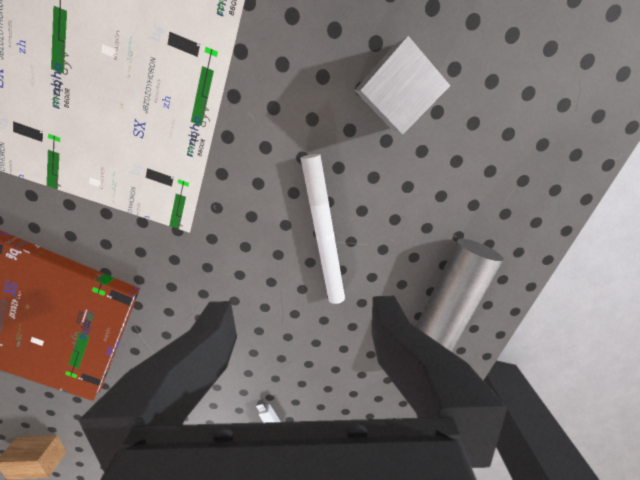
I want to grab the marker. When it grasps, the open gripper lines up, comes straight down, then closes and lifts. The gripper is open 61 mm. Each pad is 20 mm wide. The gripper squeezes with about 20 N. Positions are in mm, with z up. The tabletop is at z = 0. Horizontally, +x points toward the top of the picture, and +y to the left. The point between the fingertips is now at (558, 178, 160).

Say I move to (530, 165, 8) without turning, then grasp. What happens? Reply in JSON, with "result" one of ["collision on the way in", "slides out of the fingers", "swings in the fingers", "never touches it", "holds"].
{"result": "holds"}
